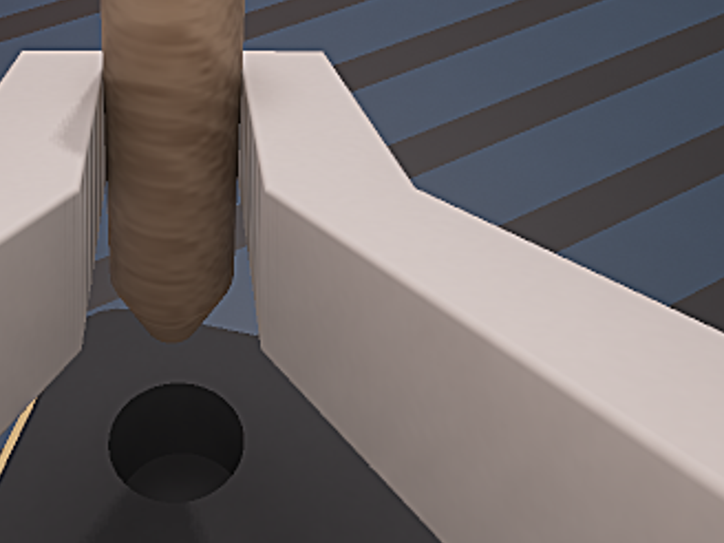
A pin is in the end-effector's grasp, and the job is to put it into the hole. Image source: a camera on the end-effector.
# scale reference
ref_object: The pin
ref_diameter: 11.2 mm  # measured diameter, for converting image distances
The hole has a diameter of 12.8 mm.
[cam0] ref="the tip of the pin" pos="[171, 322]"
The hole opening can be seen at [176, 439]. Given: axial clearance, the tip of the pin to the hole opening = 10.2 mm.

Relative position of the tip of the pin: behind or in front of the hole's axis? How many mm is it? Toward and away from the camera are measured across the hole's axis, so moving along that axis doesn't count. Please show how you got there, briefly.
Tip at [171, 322], hole at [176, 439]
Gap along the axis ≈ 10.2 mm
Pushed straight in, it lands at [175, 395]
Its miss has a component of 44.1 px away from the viewer
Scale that way ≈ 9.01 px/mm
Offset = 44.1 / 9.01 = 4.9 mm
Final answer: 4.9 mm behind
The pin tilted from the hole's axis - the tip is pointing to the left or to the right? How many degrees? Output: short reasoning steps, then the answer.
Tip at [171, 322]
30 mm back along its center line: [172, 57]
If it were straight, that would be at [156, 57]
The difference has a component of 16.4 px to the right
At about 12.54 px/mm, that's 16.4 / 12.54 = 1.3 mm
Its back end leans asin(1.3 / 30) = 2° that way, so its tip points to the left
Final answer: 2° left
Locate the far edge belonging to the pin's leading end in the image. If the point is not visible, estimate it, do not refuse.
[170, 301]
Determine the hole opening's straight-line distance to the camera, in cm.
11.5 cm
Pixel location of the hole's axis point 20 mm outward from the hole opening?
[167, 286]
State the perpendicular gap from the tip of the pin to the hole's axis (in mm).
4.9
